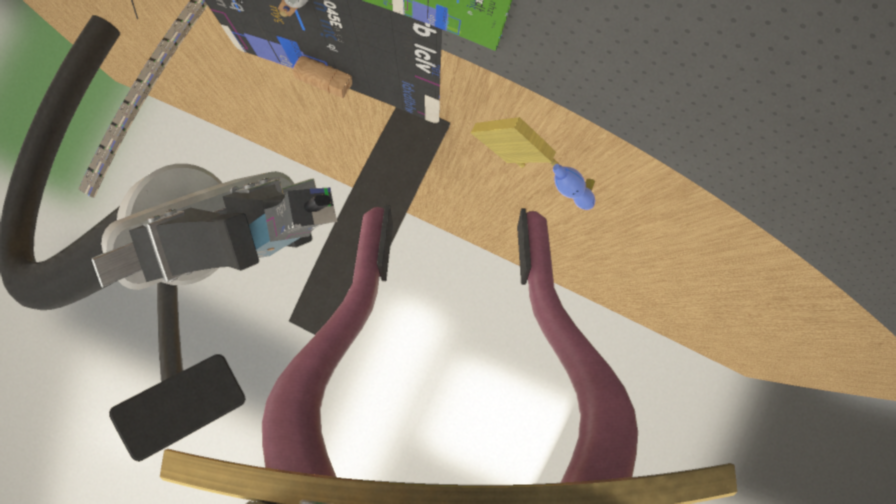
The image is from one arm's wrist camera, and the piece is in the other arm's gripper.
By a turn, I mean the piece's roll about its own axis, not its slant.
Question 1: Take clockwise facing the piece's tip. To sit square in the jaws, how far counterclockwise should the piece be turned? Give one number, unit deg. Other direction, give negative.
12
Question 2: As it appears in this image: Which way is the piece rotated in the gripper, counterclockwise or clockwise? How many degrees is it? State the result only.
Clockwise, 12°
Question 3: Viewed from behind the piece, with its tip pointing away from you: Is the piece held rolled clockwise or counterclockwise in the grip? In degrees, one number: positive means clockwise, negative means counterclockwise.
-12
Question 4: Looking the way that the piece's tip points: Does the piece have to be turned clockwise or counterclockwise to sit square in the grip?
Clockwise
